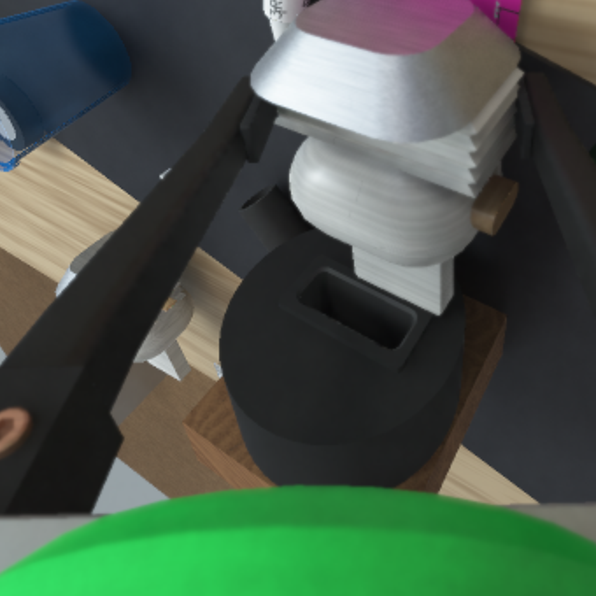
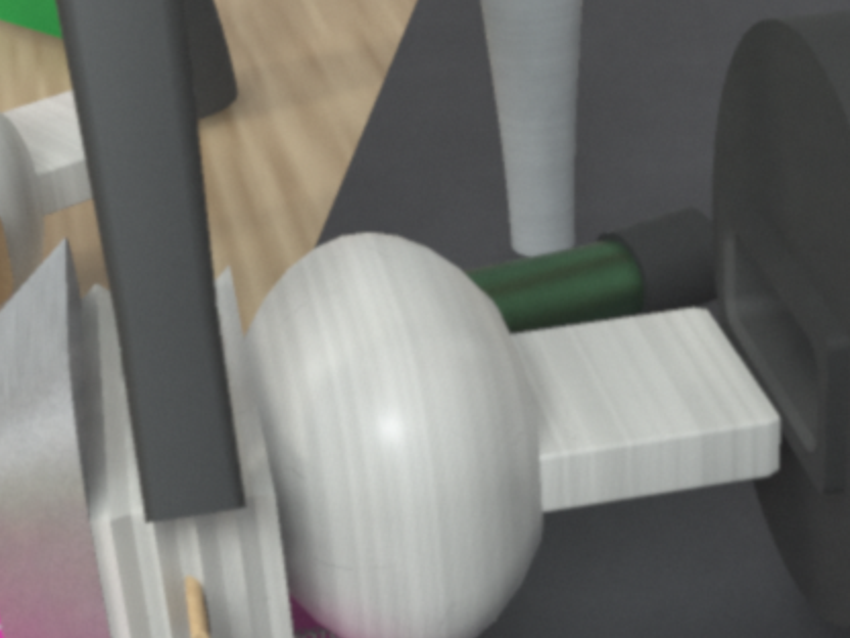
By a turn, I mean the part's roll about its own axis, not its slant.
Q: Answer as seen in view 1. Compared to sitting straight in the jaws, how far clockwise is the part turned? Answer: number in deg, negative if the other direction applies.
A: +29
